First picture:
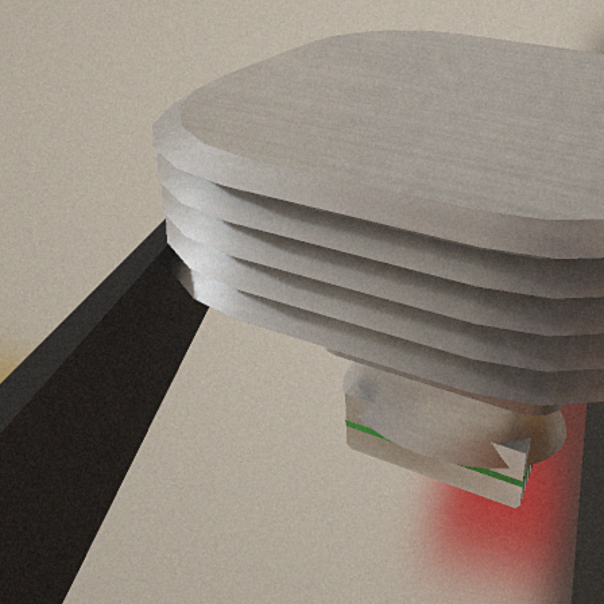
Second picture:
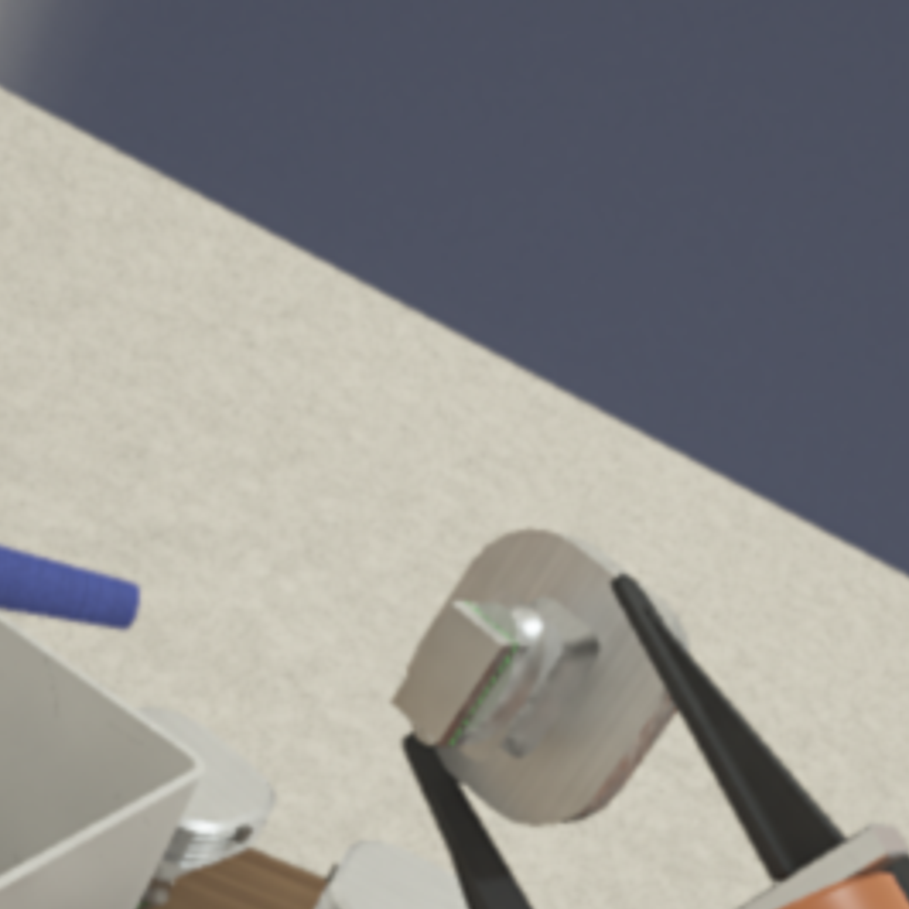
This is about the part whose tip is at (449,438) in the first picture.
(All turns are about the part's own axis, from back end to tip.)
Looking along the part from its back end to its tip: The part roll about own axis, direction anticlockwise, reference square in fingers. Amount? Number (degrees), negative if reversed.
-20

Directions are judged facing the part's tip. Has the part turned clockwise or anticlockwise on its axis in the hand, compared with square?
Anticlockwise

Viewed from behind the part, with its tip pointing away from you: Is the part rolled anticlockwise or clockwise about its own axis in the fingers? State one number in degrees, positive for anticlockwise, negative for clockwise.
-20

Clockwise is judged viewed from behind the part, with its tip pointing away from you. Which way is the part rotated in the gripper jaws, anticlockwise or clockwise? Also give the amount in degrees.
Clockwise, 20°
